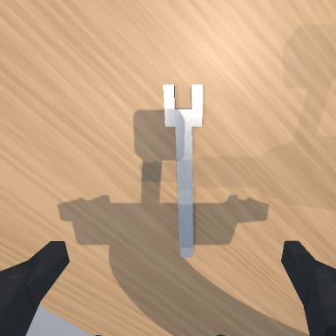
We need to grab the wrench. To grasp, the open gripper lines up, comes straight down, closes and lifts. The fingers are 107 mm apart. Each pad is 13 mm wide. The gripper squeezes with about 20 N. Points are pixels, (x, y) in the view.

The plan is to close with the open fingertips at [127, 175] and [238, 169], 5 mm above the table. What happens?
It's held firmly, and lifts cleanly.
